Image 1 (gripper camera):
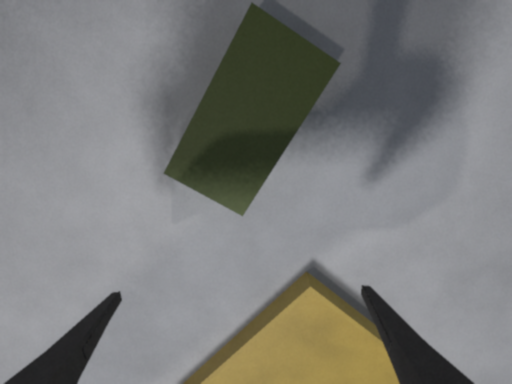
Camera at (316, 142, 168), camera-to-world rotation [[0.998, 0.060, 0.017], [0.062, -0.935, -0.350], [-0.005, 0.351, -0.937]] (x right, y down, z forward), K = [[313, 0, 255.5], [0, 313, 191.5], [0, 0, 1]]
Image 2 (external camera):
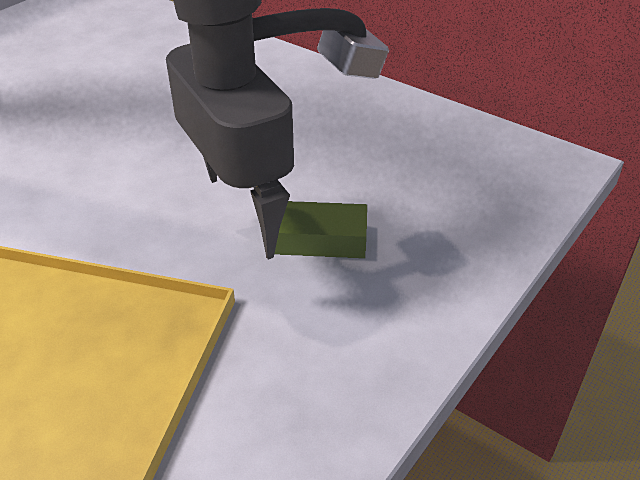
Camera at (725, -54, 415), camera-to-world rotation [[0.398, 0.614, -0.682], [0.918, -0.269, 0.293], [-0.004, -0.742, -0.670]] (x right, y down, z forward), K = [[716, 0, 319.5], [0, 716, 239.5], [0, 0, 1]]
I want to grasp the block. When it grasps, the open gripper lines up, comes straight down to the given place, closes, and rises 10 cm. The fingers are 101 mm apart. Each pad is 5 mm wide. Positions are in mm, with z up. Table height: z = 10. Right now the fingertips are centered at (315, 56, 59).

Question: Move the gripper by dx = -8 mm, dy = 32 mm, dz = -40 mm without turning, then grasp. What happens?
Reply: It slips out as the fingers close.
